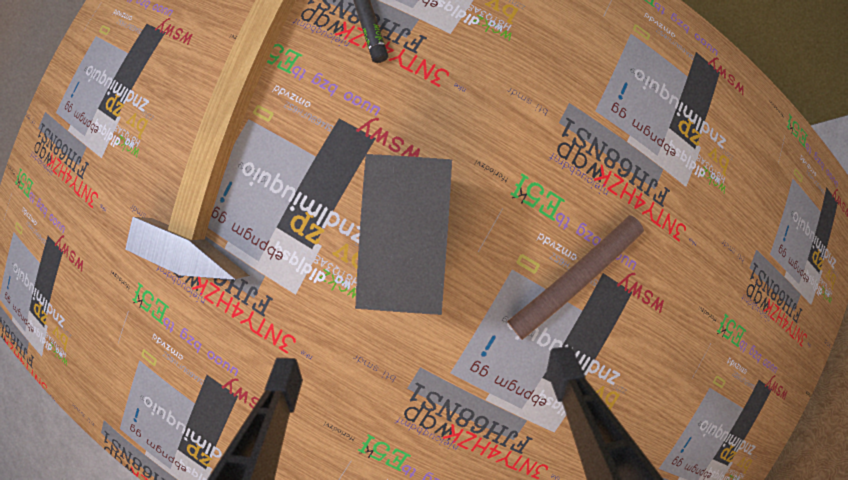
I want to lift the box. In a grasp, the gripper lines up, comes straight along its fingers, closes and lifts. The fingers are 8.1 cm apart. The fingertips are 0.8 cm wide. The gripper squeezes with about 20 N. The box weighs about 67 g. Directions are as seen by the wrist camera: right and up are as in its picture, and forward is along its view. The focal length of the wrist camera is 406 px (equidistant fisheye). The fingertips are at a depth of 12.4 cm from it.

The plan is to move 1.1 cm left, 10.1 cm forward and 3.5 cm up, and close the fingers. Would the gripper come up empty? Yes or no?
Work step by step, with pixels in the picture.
Open fingertips: [333, 252] and [477, 247]
Their height above the table: 5.7 cm
Way in: clear.
The fingers overlap it by 1.8 cm from their tips.
Width at the pads: 4.6 cm
Once gripped, the pads press on it about 5° from head-on.
Weight: about 67 g
Center of mass: [405, 234]
The pads can hold that.
Answer: No

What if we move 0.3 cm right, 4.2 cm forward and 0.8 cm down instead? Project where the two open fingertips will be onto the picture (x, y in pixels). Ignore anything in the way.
[337, 357] and [525, 349]

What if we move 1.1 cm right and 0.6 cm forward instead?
[337, 366] and [573, 353]

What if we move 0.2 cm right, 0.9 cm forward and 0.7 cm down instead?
[315, 380] and [544, 370]
